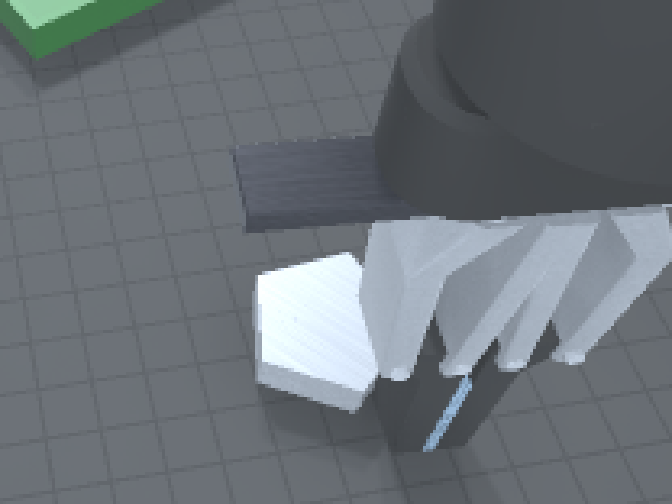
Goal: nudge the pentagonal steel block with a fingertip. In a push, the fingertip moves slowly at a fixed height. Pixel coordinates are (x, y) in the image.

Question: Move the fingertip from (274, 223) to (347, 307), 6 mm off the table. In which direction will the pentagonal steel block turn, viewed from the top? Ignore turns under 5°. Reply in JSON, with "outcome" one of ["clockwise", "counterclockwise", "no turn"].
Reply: {"outcome": "clockwise"}
